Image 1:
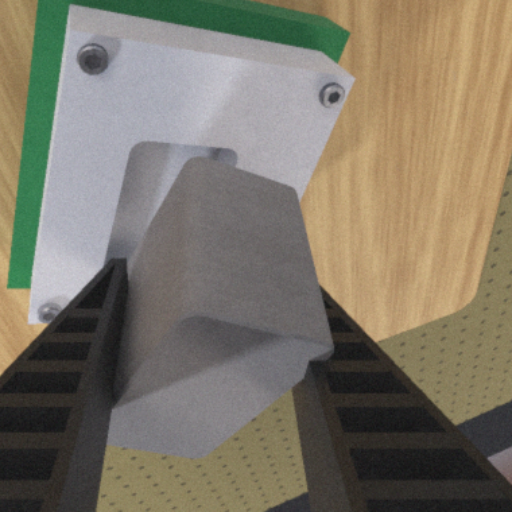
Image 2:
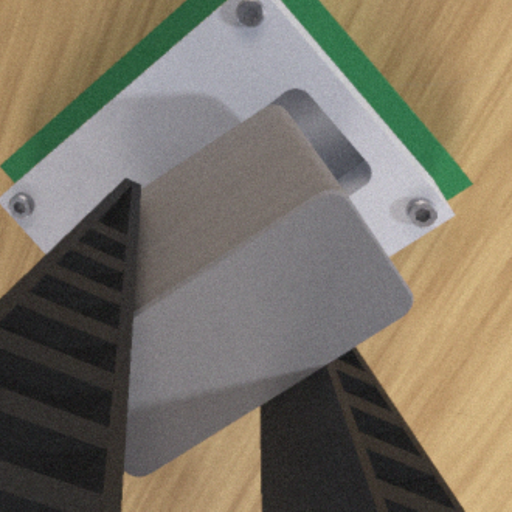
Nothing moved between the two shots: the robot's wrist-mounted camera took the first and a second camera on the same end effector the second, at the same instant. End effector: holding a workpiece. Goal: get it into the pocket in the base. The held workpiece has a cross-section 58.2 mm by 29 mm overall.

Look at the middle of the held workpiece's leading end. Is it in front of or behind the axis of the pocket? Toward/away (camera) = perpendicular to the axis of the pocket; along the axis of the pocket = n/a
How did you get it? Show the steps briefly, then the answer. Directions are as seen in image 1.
Image 1: leading end at (197, 244), pocket at (163, 231)
Image 2: leading end at (204, 214), pocket at (243, 198)
Let g be the gap along the axis, d the offset away from image 1's camera, and s the offset to the right in image 1
s ≈ 7.9 mm
In image 1 it looks 5.6 mm out along the axis: 0.71 g + 0.7 d - 0.03 s = 5.6
In image 2 it looks 5.3 mm out along the axis: 0.47 g - 0.85 d - 0.23 s = 5.3
Solving: g = 10.7 mm, d = -2.5 mm
Answer: In front

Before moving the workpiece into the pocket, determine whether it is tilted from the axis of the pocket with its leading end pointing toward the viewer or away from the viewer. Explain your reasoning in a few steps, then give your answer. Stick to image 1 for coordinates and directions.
If it were straight, the workpiece would be seen about 48° from end-on
It's seen about 52° from end-on
Its tail end leans 52 - 48 = 4° away from the viewer, so its leading end points toward the viewer
Answer: Toward

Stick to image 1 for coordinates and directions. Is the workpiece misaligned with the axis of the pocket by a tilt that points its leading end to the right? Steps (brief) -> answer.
Leading end at (197, 244)
30 mm back along its center line: (196, 362)
If it were straight, that would be at (232, 350)
The difference has a component of 38.2 px to the left
At about 4.84 px/mm, that's 38.2 / 4.84 = 7.9 mm
Its tail end leans asin(7.9 / 30) = 15° that way, so its leading end points to the right
Answer: Yes

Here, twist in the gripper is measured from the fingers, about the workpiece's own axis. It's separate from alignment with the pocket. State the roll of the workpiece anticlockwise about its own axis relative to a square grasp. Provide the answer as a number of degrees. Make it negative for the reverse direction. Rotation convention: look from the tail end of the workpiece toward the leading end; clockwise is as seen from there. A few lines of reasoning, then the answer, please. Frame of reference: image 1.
Across its leading end, its midline runs from (147, 230) to (244, 257)
Square in the fingers, that would run from (144, 244) to (250, 244)
So it's rolled about 24° clockwise
Answer: -24

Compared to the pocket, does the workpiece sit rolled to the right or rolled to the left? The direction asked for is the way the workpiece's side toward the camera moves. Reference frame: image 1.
Right

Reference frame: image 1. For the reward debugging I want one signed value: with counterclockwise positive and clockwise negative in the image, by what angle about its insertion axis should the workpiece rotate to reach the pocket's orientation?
8°

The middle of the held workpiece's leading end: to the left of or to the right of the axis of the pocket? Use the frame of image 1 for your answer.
Right
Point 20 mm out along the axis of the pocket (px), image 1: (178, 288)
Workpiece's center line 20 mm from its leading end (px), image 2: (216, 272)
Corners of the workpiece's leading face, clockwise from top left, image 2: (67, 238), (277, 100), (337, 190), (139, 318)
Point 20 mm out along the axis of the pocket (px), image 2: (236, 243)
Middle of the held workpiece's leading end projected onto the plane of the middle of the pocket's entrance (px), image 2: (211, 192)
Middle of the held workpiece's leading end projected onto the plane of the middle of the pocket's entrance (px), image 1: (188, 216)
